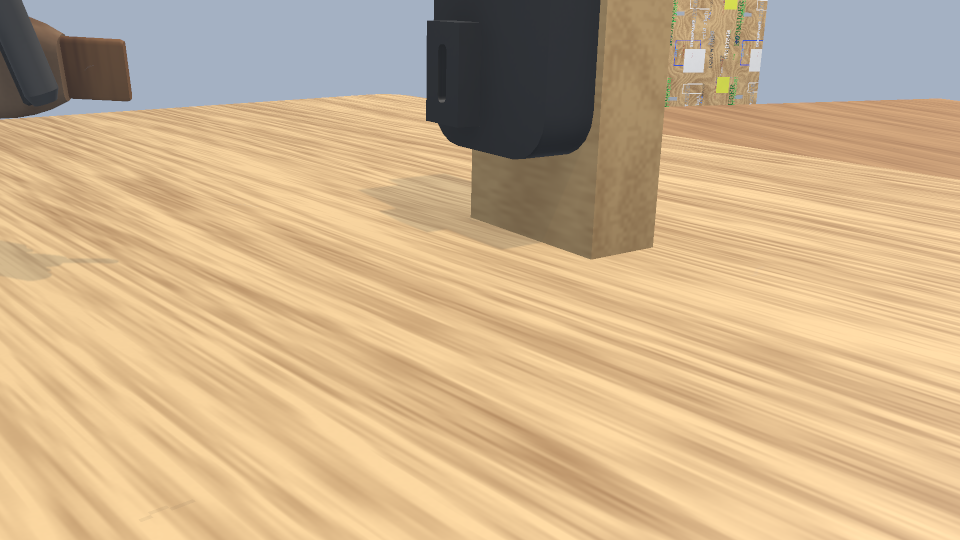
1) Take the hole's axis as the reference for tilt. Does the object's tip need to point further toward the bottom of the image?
No

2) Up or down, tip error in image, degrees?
Down 5°

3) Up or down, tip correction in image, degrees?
Up 5°

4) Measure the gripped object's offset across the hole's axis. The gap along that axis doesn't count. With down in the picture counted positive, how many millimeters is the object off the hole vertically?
-2 mm

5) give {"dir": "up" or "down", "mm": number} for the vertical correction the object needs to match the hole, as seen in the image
{"dir": "down", "mm": 2}

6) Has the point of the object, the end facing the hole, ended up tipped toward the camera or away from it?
Toward the camera

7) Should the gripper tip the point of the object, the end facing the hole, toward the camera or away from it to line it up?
Away from it
